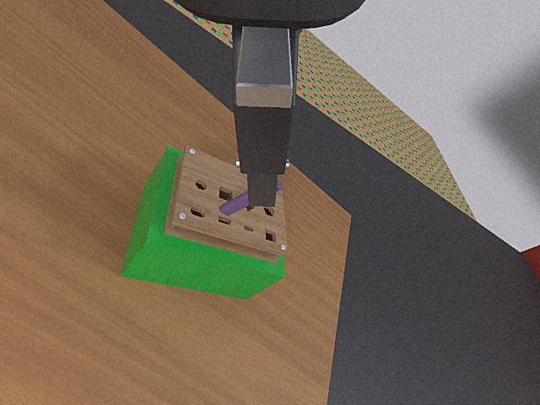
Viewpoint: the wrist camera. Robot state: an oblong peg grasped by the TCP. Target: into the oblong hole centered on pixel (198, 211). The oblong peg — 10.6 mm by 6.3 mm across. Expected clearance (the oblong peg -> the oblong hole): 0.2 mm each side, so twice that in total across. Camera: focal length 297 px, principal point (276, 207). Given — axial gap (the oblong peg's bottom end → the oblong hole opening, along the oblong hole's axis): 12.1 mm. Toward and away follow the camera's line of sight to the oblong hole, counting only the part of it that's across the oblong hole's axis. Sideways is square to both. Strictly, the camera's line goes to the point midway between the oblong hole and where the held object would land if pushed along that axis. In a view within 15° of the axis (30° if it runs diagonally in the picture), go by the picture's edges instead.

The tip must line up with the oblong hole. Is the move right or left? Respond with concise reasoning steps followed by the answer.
Tip at (224, 210), oblong hole at (198, 211)
Gap along the axis ≈ 12.1 mm
Pushed straight in, it lands at (216, 218)
Its miss has a component of 18.4 px right
Scale that way ≈ 1.36 px/mm
Offset = 18.4 / 1.36 = 13.5 mm
Answer: Left
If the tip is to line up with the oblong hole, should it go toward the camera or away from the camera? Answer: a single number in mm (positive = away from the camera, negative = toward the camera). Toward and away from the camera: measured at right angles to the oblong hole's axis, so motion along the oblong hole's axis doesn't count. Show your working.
Tip at (224, 210), oblong hole at (198, 211)
Gap along the axis ≈ 12.1 mm
Pushed straight in, it lands at (216, 218)
Its miss has a component of 7.2 px away from the camera
Scale that way ≈ 1.03 px/mm
Offset = 7.2 / 1.03 = 7.0 mm
Answer: -7.0
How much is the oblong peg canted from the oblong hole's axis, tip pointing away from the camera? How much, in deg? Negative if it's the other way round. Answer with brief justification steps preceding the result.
Tip at (224, 210)
50 mm back along its center line: (275, 184)
If it were straight, that would be at (263, 170)
The difference has a component of 0.6 px toward the camera
At about 0.94 px/mm, that's 0.6 / 0.94 = 0.6 mm
Its tail end leans asin(0.6 / 50) = 1° that way, so its tip points away from the camera
Answer: 1
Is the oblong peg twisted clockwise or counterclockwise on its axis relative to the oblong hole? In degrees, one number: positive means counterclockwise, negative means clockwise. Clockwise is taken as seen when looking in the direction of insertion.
-1
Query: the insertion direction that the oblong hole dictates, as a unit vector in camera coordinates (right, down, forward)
[-0.59, 0.51, 0.63]
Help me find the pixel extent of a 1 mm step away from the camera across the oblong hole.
1.1
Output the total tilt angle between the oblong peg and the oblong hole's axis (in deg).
13
